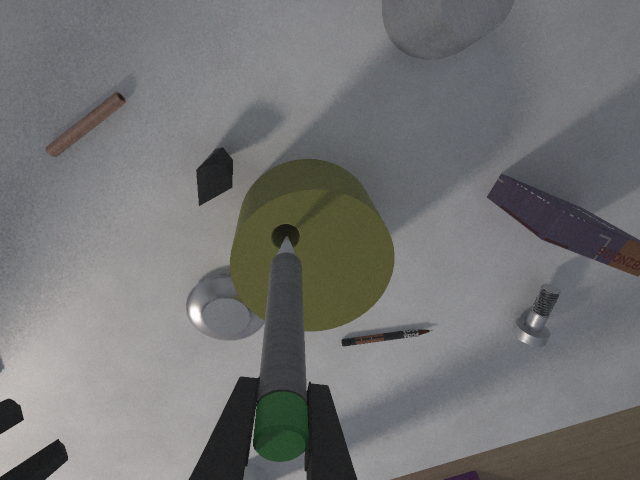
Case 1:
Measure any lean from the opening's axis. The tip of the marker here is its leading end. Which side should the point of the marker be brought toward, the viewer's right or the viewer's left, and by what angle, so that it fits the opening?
The viewer's left, 2°
